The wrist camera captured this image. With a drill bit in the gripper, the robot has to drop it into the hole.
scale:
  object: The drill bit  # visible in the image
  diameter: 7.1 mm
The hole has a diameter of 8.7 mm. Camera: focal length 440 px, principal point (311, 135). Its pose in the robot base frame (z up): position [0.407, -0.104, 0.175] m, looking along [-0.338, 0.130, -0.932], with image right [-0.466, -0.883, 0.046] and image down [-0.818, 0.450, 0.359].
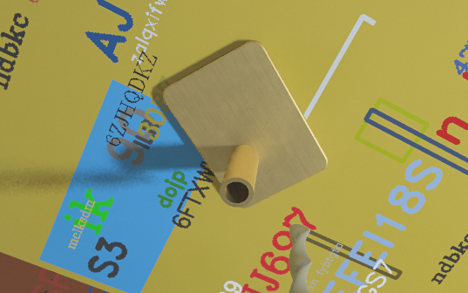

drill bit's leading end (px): (299, 228)
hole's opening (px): (236, 192)
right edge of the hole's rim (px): (248, 193)
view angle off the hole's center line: 29°
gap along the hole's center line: 11.7 mm
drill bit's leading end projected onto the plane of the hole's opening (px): (299, 210)
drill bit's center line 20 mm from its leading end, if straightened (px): (301, 265)
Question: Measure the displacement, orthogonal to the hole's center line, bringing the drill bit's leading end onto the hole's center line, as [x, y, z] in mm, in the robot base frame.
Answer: [17.6, 15.9, 0.0]
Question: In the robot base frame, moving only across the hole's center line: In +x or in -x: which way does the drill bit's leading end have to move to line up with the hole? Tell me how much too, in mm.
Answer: +x, 17.6 mm
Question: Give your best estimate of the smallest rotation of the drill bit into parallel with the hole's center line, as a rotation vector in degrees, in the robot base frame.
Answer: [0, -2, 0]
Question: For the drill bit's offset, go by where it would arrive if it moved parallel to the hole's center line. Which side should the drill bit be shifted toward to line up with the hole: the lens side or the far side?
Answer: the lens side
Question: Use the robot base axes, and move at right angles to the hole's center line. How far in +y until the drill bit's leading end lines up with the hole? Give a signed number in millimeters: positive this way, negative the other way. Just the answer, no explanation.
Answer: +15.9
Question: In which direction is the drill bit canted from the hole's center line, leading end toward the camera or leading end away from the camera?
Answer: away
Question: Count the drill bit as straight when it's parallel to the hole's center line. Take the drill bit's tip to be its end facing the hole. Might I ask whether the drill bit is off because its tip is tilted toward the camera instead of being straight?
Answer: No
